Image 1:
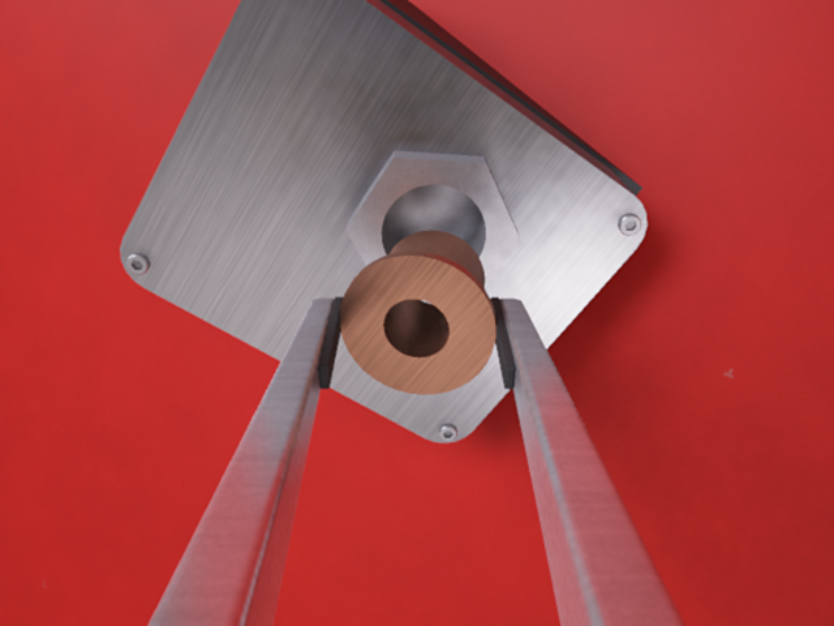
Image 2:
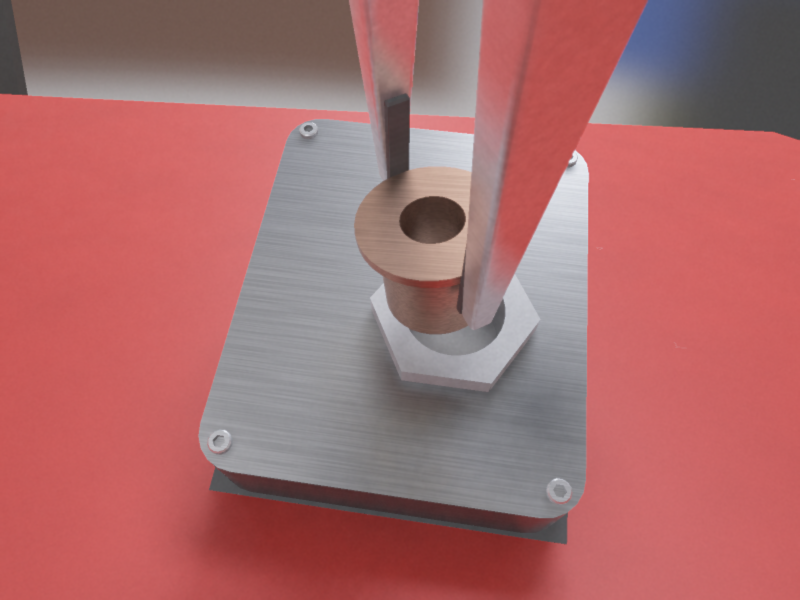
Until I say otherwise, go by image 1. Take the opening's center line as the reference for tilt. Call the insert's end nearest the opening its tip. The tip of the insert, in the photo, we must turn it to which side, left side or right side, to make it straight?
left
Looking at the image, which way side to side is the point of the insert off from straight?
Right
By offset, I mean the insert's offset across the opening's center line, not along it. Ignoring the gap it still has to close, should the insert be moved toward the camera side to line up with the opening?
Yes
